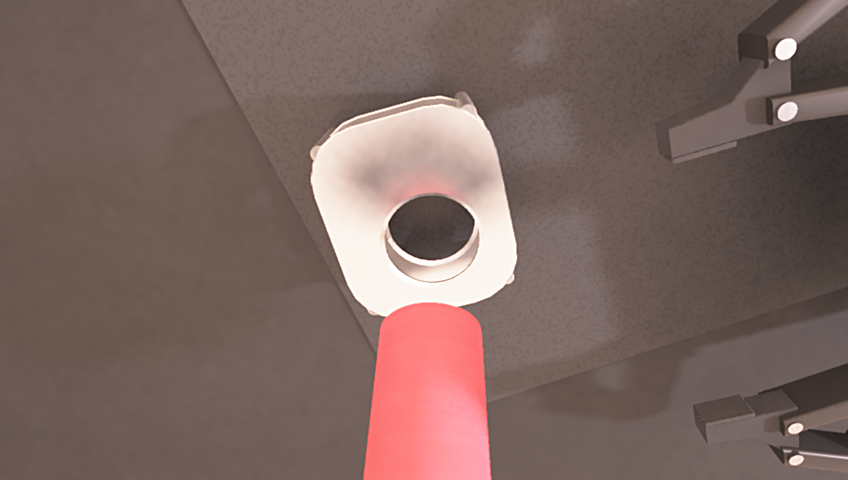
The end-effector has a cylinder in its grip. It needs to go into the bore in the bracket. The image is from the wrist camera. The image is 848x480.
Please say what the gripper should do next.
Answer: Tilt the cylinder's tail end 2.4 degrees right and 20.3 degrees toward the camera, pivoting on its tip. Move the cylinder 6.6 mm toward the camera. Then guide it straight in.
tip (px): (430, 333)
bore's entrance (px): (432, 242)
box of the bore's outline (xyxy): [384, 196, 480, 284]
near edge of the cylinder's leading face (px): (428, 301)
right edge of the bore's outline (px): (480, 240)
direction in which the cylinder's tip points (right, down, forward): [0.03, -0.69, 0.72]
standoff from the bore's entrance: 40.8 mm
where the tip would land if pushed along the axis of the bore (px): (429, 260)
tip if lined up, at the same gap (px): (434, 310)
